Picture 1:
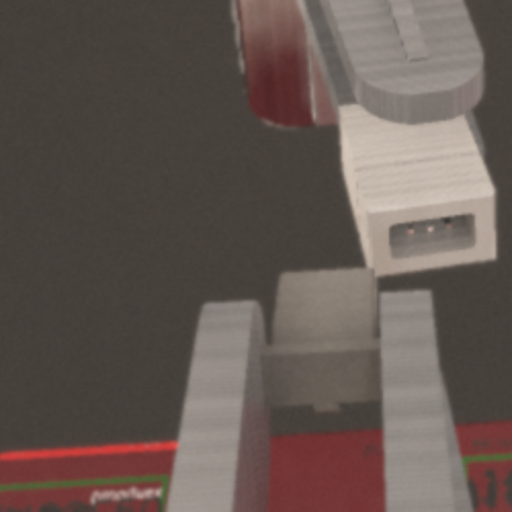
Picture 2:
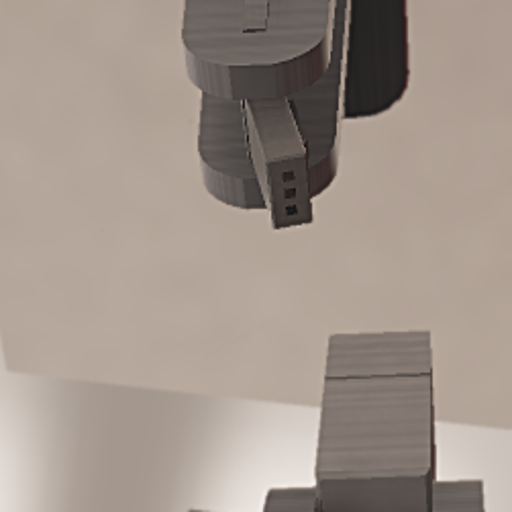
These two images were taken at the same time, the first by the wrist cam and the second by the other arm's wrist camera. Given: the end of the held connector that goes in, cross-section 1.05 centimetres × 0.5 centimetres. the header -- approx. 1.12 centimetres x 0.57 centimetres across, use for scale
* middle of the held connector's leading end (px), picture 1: (328, 290)
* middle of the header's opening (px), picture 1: (432, 236)
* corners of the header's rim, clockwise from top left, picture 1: (388, 224), (475, 212), (475, 247), (390, 260)
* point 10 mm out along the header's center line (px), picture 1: (450, 289)
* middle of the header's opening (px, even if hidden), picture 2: (384, 392)
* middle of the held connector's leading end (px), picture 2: (290, 193)
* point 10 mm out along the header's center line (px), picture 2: (386, 342)
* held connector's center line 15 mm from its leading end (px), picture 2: (268, 126)
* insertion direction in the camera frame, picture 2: [0.02, 0.44, -0.90]
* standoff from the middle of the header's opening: 19.2 mm
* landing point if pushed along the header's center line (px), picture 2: (274, 277)
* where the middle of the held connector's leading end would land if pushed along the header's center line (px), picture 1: (306, 184)

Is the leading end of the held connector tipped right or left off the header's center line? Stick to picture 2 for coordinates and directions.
right

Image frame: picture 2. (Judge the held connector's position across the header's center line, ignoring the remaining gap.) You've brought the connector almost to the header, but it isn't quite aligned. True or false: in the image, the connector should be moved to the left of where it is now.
False

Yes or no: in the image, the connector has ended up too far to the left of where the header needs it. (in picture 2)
Yes

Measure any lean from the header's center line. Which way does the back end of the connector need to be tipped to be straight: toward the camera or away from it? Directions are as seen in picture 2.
The back end needs to be tipped away from the camera.

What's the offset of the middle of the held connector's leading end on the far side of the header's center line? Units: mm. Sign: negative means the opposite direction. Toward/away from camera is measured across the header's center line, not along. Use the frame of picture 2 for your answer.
-13.5

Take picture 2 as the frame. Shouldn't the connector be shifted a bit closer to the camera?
No

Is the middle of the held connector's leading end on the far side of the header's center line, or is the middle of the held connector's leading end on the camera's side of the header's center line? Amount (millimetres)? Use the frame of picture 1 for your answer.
camera's side, 13.3 mm

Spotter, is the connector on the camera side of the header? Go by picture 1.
Yes

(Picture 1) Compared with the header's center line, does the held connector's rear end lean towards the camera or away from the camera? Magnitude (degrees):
towards, 16 deg
